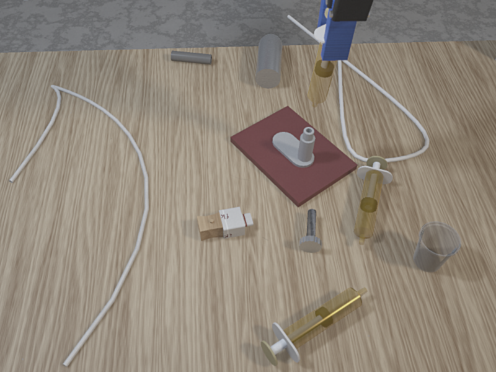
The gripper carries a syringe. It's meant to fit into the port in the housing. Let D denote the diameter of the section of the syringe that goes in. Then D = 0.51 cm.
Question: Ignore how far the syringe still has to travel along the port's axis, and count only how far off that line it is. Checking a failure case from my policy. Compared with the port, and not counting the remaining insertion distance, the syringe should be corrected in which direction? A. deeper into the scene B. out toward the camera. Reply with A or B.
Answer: B
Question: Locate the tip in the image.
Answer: (314, 105)
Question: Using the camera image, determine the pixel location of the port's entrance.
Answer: (308, 130)
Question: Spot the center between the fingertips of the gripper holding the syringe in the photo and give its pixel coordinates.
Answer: (331, 47)
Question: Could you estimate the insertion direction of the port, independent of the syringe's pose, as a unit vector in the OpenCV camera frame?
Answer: [-0.03, 0.62, 0.78]
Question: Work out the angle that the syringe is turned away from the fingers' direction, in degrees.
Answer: 4
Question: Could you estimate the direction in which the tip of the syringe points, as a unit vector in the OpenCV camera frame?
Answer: [-0.08, 0.58, 0.81]
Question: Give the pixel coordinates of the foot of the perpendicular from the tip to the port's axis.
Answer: (312, 108)
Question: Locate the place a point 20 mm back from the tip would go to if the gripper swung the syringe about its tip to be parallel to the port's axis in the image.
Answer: (317, 88)
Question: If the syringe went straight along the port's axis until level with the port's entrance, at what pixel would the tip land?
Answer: (310, 127)
